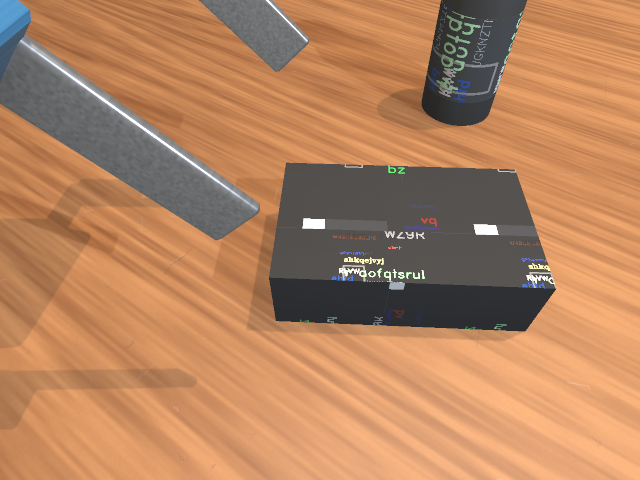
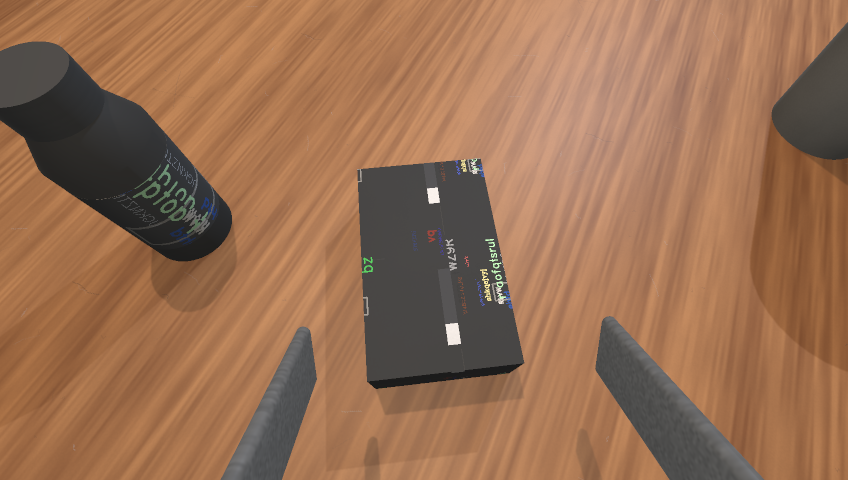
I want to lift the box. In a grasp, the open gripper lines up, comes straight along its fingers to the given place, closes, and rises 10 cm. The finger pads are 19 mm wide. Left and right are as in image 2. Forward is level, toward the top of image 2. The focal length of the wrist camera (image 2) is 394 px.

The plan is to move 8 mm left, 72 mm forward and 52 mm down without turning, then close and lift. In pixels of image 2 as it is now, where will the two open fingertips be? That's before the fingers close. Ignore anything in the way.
(342, 219) and (508, 214)

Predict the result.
It's held firmly, and lifts cleanly.
